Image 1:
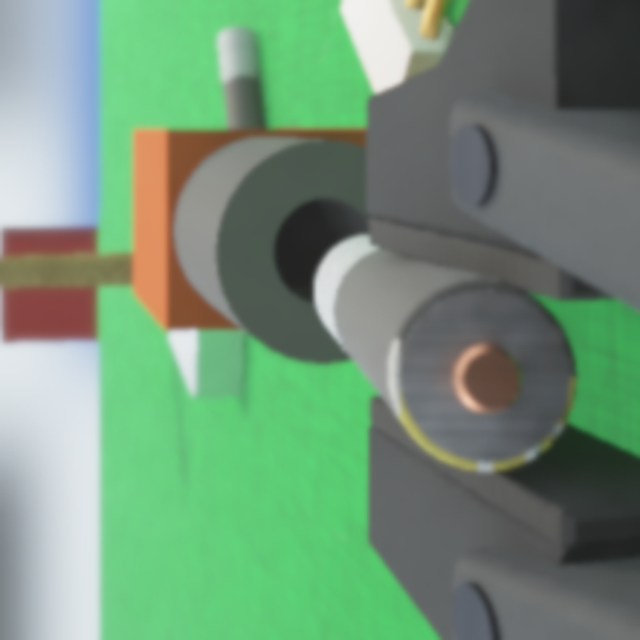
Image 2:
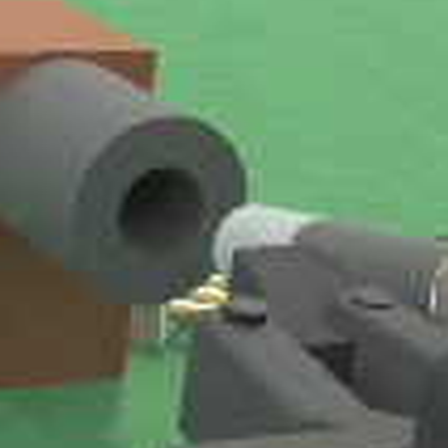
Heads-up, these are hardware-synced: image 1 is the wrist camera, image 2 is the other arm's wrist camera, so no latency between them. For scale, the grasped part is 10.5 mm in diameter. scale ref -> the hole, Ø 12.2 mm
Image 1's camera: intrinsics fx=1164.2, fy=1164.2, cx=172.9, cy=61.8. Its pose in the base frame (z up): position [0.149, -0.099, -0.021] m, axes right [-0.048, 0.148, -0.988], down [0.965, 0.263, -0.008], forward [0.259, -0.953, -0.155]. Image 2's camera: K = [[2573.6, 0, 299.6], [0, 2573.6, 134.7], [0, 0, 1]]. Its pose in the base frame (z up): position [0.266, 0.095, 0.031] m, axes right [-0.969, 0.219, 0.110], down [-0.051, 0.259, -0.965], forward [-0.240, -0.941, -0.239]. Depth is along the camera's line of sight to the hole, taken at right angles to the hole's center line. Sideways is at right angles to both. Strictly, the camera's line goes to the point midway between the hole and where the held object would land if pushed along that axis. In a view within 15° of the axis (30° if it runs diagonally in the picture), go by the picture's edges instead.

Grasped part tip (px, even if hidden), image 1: (371,291)
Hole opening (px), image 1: (325,251)
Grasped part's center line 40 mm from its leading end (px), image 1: (468,363)
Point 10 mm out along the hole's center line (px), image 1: (352,261)
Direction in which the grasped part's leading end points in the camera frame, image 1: [0.03, 0.09, 1.00]
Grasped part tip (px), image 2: (248,247)
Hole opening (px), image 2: (161,211)
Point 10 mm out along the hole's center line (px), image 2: (199,234)
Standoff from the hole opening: 23.9 mm
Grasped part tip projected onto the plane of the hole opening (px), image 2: (155,192)
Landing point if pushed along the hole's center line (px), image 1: (303,261)

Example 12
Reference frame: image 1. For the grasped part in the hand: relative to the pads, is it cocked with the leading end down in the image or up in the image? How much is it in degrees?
Down, 3 deg

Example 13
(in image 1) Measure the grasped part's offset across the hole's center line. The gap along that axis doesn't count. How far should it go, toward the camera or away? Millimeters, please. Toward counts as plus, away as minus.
-2.0 mm

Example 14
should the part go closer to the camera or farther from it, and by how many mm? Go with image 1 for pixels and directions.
farther from the camera, 2.0 mm

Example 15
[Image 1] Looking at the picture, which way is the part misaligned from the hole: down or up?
Down

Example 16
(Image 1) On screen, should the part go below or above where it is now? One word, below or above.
above

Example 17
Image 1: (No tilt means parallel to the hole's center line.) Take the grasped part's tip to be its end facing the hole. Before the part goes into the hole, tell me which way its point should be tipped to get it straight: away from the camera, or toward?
Toward

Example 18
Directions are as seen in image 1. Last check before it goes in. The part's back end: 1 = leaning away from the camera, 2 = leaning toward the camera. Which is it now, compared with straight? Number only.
2

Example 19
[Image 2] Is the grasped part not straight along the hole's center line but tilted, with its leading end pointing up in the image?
No

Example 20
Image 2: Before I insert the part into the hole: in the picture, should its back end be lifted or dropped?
Dropped
